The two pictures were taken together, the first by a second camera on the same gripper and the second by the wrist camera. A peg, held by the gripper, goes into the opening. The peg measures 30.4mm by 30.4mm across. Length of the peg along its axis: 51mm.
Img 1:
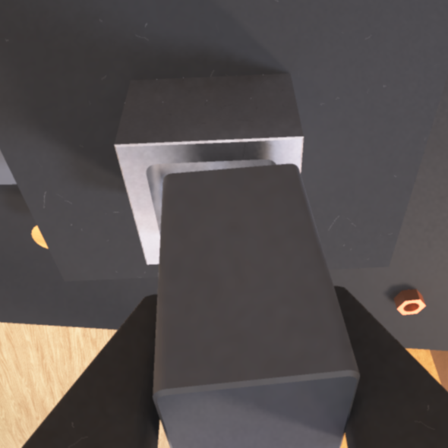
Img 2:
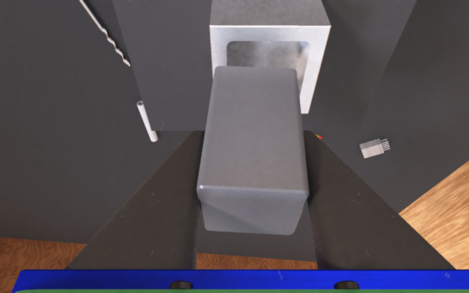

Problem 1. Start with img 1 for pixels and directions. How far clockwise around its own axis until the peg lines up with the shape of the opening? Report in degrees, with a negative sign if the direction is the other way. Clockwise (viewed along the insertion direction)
0
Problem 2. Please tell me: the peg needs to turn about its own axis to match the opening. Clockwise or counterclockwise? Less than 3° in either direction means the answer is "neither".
neither
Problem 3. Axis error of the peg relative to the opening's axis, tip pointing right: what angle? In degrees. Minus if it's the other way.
-3
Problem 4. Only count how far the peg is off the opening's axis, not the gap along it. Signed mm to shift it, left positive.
4.6 mm
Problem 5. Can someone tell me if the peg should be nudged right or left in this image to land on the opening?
It should be nudged left.
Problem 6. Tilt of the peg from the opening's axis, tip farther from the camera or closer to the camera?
farther
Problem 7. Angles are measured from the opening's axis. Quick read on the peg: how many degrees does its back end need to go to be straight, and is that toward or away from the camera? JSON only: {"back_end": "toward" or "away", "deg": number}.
{"back_end": "away", "deg": 3}
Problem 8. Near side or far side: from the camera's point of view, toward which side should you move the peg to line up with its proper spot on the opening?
Far side
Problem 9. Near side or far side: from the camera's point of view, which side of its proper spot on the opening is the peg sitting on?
Near side
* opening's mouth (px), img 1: [215, 209]
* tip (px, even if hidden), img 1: [233, 217]
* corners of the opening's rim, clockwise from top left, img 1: [144, 164], [277, 158], [274, 246], [163, 251]
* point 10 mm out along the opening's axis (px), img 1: [215, 238]
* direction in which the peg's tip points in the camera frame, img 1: [-0.09, -0.68, 0.73]
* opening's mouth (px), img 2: [265, 75]
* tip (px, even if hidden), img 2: [253, 96]
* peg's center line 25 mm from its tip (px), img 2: [252, 145]
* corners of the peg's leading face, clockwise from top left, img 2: [216, 65], [296, 68], [285, 122], [219, 119]
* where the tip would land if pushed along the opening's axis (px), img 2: [253, 84]
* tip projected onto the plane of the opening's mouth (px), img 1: [233, 195]
